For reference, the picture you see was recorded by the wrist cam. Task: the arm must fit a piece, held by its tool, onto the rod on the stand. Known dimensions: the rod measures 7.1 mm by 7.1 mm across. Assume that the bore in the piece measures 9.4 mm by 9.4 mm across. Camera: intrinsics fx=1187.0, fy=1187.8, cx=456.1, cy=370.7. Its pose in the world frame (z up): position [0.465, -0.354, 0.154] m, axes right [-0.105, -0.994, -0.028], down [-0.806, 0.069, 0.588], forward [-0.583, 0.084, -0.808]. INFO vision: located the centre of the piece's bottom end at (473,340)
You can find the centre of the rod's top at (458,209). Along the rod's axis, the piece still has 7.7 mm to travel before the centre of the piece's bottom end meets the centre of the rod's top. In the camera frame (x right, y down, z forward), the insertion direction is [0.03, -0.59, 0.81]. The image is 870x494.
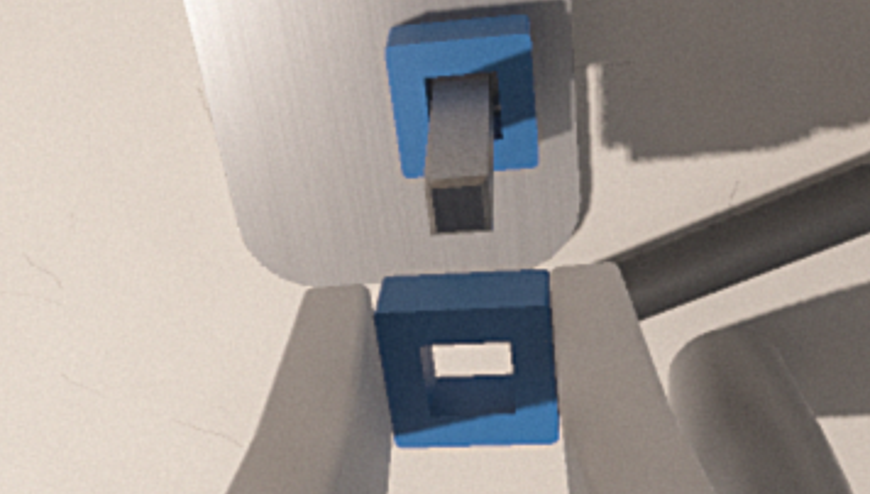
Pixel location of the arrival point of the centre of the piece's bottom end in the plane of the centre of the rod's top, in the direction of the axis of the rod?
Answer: (474,303)

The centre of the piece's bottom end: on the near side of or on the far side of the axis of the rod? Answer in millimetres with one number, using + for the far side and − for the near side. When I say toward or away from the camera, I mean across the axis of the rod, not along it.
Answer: +12.3

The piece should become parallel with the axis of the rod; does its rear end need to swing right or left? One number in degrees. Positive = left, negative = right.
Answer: -3.0

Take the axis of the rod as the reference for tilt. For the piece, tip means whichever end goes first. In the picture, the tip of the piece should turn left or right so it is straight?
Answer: left

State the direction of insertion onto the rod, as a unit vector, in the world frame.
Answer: [0.00, 0.00, -1.00]

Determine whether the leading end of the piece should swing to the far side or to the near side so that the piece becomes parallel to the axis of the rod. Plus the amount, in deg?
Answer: far side, 1.0°

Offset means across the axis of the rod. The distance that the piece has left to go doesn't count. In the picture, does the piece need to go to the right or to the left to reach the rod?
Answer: It needs to go to the left.

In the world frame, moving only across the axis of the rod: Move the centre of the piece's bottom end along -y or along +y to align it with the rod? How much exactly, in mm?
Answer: +y, 0.6 mm

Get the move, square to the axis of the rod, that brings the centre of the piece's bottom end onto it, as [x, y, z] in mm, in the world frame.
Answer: [12.5, 0.6, 0.0]

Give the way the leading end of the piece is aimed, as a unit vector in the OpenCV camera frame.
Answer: [0.08, -0.60, 0.80]

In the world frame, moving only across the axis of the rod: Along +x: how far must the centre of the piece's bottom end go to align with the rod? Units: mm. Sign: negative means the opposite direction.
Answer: +12.5

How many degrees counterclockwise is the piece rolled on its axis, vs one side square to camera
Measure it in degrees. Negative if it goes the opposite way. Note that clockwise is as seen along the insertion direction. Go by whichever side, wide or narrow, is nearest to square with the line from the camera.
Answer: +11.1
